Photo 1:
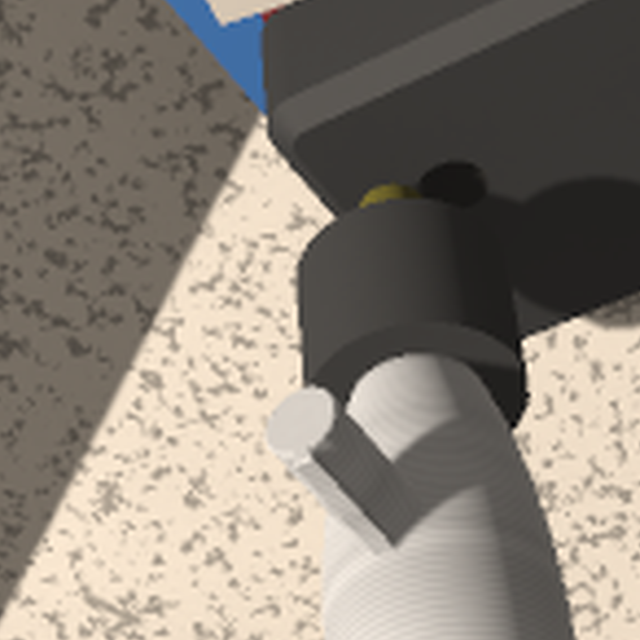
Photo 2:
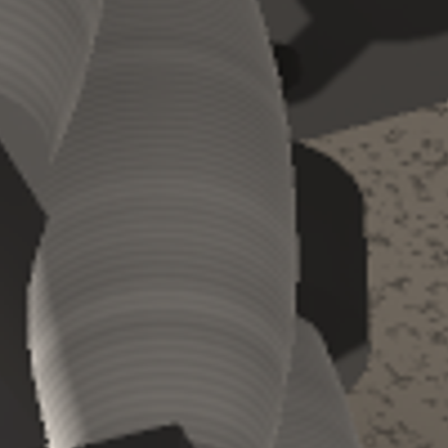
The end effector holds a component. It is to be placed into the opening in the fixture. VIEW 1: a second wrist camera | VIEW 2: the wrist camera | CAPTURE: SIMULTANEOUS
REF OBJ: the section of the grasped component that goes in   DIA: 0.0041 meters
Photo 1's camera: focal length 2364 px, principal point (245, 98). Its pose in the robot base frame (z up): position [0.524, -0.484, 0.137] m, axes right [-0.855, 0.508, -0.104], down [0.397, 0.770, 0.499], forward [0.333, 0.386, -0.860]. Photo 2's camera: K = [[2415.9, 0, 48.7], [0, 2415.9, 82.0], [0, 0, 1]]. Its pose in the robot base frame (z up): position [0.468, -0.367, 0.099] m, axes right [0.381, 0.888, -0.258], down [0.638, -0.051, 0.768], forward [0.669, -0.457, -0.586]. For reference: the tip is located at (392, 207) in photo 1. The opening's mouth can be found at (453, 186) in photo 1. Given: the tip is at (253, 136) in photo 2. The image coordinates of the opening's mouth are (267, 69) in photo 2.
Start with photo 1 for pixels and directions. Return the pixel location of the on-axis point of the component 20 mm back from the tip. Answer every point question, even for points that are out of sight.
(425, 464)
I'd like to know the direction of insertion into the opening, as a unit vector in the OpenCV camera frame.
[-0.04, -0.70, 0.72]
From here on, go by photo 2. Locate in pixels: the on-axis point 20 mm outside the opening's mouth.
(293, 351)
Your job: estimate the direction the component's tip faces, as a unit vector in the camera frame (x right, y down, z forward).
[0.06, -0.71, 0.70]
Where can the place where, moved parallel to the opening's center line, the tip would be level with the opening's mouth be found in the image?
(251, 115)
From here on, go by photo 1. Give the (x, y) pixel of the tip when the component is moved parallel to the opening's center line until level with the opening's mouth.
(389, 187)
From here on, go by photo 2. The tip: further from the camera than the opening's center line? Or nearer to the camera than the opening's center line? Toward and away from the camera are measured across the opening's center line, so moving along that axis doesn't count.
further
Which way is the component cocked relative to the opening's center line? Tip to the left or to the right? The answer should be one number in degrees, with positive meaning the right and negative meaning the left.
4
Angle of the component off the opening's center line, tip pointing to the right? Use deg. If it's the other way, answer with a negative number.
4
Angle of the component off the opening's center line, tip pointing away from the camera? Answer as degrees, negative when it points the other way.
1
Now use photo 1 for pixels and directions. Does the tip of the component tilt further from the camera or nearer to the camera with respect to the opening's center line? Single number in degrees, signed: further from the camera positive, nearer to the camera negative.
4
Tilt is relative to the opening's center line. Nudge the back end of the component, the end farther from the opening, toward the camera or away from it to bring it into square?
Away from it
